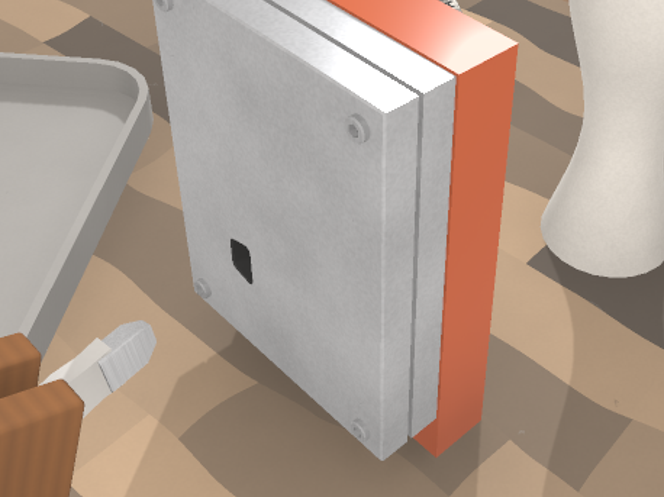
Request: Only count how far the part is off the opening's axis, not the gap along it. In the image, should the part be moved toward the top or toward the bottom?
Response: Top
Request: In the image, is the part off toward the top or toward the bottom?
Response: Bottom
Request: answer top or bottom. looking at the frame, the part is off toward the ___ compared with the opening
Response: bottom
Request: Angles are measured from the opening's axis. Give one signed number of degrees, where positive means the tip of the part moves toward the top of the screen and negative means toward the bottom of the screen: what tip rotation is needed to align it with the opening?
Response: -9
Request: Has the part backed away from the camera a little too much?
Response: No
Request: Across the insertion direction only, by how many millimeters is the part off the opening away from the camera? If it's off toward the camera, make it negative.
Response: -10.9 mm
